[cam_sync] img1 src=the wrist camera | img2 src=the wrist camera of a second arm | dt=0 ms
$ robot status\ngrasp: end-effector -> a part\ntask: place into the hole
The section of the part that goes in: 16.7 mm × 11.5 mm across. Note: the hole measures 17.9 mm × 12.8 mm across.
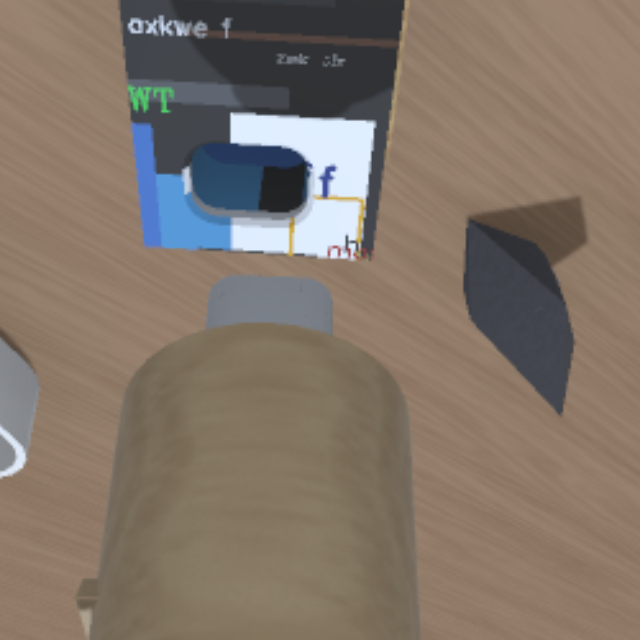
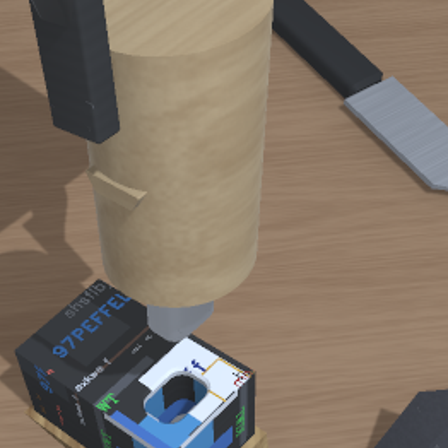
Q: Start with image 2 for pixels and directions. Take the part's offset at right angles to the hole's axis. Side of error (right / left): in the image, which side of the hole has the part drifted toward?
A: Right
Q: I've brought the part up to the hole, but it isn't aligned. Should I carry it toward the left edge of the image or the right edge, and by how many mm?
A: The left edge, 3 mm
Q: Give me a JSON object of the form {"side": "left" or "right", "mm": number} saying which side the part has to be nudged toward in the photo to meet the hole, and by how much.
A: {"side": "left", "mm": 3}
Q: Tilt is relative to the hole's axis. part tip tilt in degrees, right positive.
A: -2
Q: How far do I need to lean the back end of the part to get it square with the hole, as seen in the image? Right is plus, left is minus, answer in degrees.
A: -2°
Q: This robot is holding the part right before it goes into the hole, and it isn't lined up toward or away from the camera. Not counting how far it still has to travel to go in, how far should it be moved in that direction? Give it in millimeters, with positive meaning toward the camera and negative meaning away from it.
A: +4 mm
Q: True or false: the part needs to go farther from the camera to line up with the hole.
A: False
